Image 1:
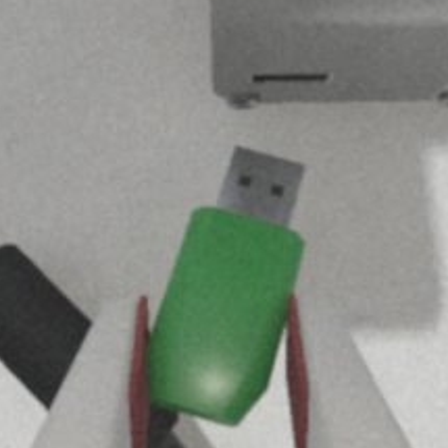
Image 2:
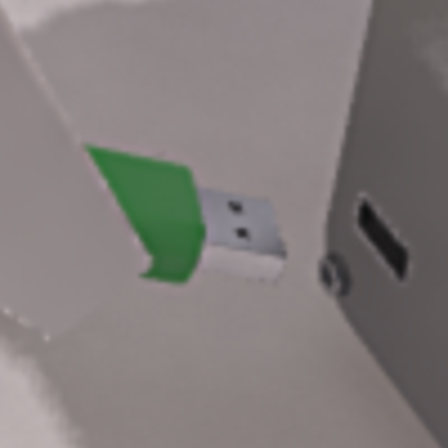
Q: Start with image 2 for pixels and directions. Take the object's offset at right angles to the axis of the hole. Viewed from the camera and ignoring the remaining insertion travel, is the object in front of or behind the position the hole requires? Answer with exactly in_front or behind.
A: behind
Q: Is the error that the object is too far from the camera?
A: Yes
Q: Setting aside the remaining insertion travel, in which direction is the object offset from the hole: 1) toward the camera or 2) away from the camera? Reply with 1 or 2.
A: 2
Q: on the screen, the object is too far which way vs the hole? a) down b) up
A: b
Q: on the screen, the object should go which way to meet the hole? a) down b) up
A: a
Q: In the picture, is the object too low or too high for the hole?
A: It's too high in the picture.
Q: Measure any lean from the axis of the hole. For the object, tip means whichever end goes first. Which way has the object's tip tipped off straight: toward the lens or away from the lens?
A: Toward the lens, by 2°.
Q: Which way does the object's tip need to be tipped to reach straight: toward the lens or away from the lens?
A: Away from the lens, by 2°.
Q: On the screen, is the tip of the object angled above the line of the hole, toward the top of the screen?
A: No
